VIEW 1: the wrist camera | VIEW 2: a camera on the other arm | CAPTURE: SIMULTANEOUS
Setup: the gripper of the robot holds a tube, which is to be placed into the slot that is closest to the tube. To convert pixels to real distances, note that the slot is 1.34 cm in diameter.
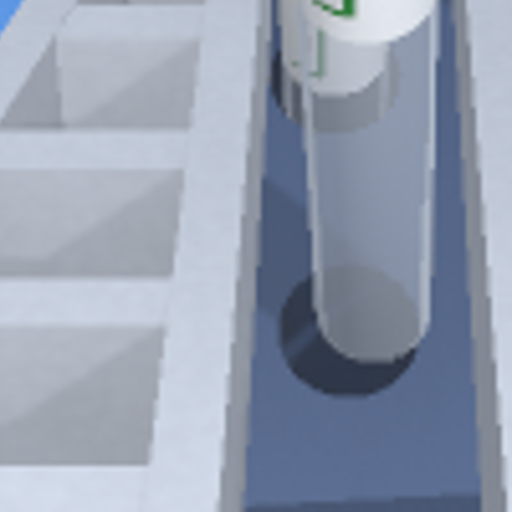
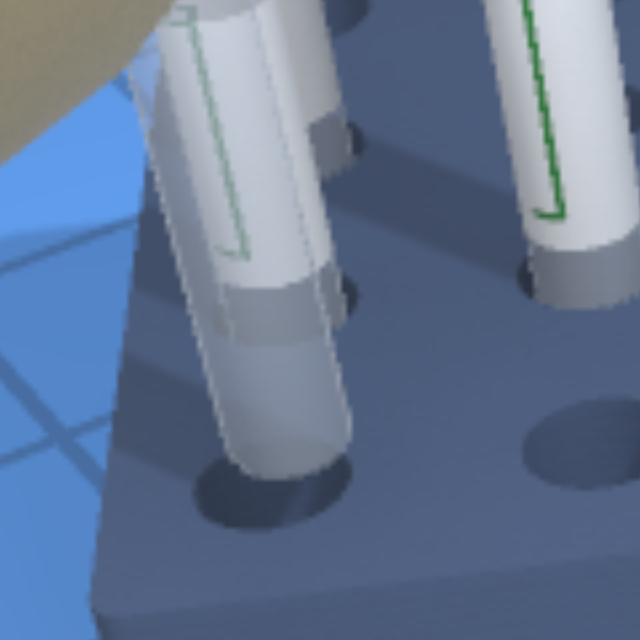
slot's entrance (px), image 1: (349, 329)
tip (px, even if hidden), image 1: (373, 314)
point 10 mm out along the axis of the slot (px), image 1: (348, 281)
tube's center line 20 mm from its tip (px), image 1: (371, 203)
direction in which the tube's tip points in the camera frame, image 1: [0.01, 0.66, 0.75]
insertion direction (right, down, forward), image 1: [0.00, 0.63, 0.77]
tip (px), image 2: (291, 447)
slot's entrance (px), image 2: (272, 482)
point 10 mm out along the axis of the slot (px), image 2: (248, 383)
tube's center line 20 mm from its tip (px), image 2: (239, 237)
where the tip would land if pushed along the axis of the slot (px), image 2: (299, 480)
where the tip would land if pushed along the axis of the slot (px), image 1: (373, 329)
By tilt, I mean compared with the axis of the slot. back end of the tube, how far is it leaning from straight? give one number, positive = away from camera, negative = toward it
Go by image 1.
+2°
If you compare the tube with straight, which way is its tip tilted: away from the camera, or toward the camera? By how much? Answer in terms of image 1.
Toward the camera, 2 degrees
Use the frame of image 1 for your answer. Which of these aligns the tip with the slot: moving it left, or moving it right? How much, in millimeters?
2.3 mm left
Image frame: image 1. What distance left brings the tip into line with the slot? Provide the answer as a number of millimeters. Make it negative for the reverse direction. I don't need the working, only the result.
+2.3
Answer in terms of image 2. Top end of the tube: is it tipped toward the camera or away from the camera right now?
away
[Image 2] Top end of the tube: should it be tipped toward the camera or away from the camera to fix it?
toward
